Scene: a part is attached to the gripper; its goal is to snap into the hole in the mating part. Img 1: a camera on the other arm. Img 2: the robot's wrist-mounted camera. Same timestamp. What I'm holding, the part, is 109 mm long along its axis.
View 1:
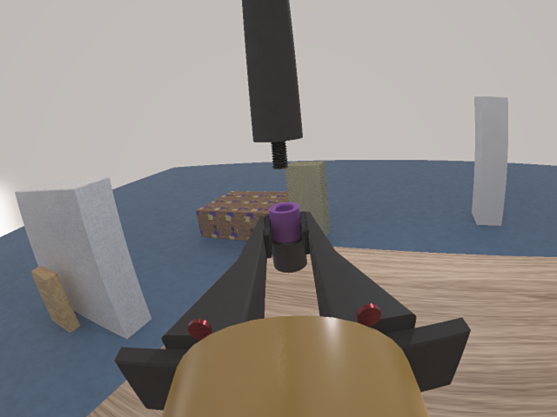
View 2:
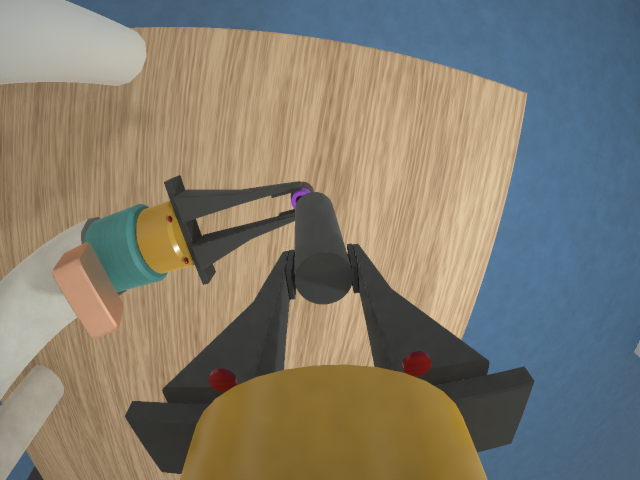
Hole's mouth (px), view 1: [284, 207]
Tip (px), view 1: [280, 167]
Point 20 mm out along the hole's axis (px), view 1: [279, 167]
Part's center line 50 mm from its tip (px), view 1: [271, 66]
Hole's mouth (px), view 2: [301, 201]
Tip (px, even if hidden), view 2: [313, 204]
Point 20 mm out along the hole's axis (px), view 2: [300, 208]
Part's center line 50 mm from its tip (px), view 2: [316, 229]
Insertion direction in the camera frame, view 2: [-0.02, -0.35, 0.94]
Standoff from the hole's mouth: 17.7 mm
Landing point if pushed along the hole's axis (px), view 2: [313, 198]
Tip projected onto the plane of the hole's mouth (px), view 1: [284, 201]
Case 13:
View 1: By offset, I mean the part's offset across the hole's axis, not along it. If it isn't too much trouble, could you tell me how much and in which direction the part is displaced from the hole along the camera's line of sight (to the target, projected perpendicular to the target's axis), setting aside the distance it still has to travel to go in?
8.9 mm away from the camera
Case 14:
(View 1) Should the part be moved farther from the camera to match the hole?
No
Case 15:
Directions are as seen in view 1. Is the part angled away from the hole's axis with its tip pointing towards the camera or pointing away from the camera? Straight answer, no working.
Towards
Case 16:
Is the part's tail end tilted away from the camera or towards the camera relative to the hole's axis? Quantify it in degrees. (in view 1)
Away, 2°
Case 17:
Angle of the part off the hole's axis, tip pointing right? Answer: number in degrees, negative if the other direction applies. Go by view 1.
-1
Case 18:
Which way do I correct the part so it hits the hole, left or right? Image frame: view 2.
left
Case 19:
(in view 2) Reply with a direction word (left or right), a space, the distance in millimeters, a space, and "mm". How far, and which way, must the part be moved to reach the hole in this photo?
left 8.7 mm
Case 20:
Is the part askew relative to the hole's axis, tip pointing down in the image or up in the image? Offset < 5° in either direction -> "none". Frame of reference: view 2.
none
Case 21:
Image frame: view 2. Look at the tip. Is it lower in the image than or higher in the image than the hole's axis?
Higher
